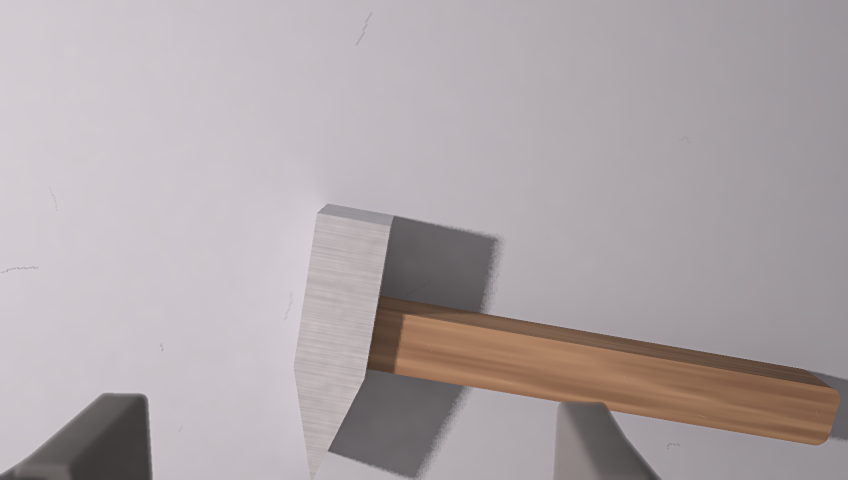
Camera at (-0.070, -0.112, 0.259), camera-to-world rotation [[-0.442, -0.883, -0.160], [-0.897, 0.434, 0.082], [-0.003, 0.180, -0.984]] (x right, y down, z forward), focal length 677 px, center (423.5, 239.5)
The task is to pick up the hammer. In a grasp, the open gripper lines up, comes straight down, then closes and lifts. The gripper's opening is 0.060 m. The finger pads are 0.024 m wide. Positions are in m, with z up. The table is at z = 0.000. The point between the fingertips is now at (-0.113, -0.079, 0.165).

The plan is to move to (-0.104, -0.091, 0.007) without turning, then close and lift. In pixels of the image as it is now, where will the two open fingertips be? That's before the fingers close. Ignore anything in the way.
(336, 221) and (496, 224)

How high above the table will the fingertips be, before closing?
0.007 m

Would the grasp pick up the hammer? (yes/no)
no
